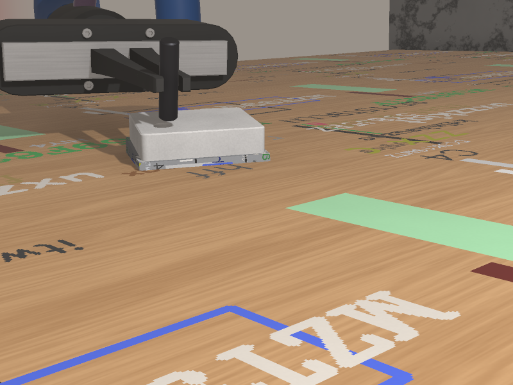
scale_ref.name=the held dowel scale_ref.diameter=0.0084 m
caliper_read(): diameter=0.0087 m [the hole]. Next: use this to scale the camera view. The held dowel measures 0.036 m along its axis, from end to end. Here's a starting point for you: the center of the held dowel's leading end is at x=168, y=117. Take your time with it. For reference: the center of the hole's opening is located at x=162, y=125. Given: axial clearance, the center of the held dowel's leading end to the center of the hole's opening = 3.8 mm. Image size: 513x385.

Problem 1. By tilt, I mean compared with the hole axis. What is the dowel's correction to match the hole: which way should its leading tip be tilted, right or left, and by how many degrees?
Right, 2 degrees
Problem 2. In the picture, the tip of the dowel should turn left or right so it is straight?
right
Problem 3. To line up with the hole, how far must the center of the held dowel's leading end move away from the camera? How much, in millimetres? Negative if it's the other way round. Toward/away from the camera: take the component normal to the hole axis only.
1.7
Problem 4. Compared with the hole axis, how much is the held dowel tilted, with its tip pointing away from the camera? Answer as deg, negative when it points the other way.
14
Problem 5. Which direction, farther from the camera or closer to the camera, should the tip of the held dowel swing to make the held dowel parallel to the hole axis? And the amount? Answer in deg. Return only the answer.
14° closer
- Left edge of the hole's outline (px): x=153, y=125
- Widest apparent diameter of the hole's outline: 19 px
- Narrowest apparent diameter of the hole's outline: 4 px
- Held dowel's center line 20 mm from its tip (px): x=168, y=76
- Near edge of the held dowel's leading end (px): x=168, y=121
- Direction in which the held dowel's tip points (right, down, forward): [-0.07, 0.85, 0.53]
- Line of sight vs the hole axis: 77°
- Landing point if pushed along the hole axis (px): x=168, y=126
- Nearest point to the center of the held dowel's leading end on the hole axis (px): x=162, y=116
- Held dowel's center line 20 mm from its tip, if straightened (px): x=166, y=73
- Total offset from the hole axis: 3.1 mm
